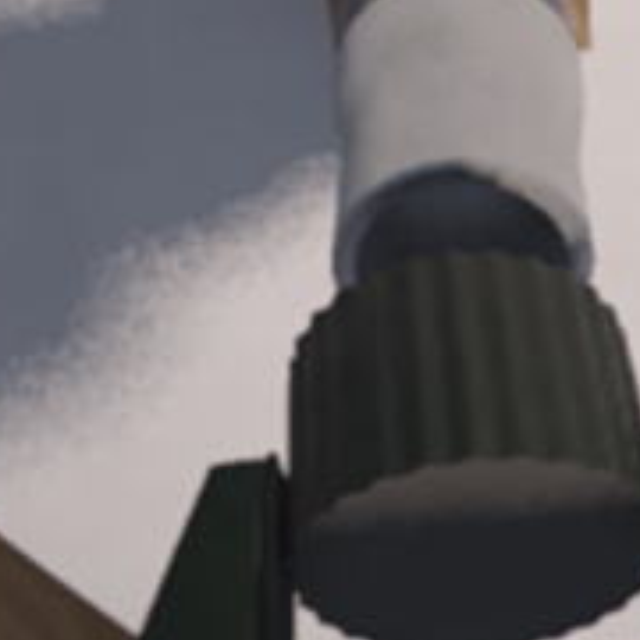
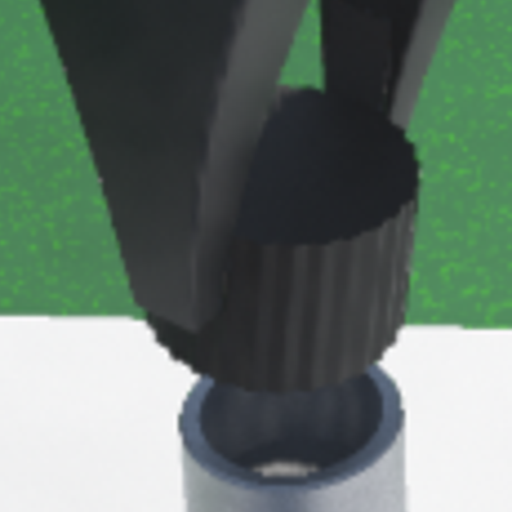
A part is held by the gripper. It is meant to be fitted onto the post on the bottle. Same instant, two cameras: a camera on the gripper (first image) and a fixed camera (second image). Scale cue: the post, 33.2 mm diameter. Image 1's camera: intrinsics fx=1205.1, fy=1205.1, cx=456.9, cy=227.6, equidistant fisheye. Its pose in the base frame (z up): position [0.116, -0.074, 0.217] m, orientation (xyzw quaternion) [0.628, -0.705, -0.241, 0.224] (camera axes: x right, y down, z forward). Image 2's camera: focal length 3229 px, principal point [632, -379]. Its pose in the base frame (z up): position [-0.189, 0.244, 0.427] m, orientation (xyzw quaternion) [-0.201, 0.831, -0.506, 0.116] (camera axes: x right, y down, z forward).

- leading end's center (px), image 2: [274, 305]
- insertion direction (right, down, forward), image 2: [-0.01, 0.89, 0.46]
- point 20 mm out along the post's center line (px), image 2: [286, 304]
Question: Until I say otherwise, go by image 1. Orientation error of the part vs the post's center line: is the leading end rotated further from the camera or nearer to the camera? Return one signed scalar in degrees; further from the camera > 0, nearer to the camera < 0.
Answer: -5
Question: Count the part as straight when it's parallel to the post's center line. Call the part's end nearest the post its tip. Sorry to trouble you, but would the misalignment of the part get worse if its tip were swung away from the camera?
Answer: No
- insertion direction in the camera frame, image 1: [-0.01, -0.62, 0.78]
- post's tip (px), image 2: [291, 410]
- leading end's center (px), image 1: [459, 373]
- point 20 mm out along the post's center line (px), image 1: [466, 386]
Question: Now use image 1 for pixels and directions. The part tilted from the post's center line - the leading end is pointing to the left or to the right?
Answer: left
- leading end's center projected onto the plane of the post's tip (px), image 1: [456, 260]
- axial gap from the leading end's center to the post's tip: 19.5 mm
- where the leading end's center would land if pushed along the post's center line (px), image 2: [279, 409]
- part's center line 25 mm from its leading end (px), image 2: [286, 165]
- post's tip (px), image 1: [463, 270]
